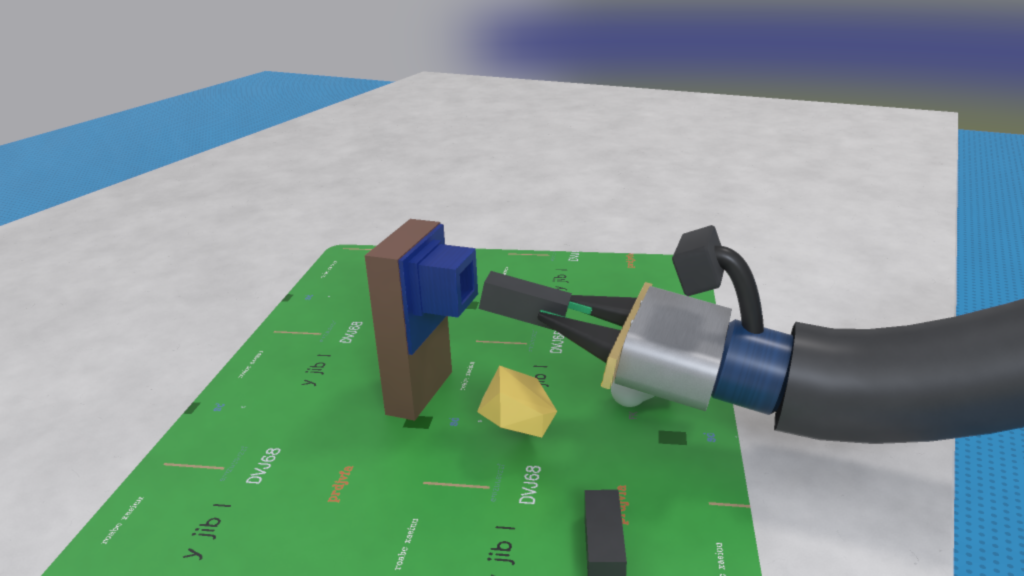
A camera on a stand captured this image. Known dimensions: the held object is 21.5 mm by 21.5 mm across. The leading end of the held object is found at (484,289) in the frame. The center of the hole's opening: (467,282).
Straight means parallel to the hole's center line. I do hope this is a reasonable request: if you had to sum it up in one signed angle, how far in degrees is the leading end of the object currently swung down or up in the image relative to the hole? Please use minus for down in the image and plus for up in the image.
+8°
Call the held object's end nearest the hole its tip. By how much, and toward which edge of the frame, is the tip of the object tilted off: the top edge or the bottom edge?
8° toward the top edge
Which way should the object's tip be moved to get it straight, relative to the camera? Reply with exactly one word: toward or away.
away
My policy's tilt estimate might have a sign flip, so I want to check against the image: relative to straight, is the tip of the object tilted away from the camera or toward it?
The tip is tilted toward the camera.
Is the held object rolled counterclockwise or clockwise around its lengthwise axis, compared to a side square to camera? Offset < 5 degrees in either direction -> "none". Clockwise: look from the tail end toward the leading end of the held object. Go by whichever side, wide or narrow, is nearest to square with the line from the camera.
Counterclockwise
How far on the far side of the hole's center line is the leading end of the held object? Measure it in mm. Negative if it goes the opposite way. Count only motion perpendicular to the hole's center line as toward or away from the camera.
-1.4
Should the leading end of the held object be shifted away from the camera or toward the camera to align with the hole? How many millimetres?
Away, 1.4 mm
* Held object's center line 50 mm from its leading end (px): (551,308)
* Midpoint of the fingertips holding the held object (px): (545,306)
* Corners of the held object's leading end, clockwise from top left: (490,270), (485,296), (478,308), (484,282)
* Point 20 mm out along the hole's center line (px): (493,285)
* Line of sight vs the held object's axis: 83 degrees
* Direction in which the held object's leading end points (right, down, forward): [-0.96, -0.27, 0.08]
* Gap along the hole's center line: 14.5 mm
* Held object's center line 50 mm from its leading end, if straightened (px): (551,298)
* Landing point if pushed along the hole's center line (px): (466,287)
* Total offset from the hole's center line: 3.7 mm
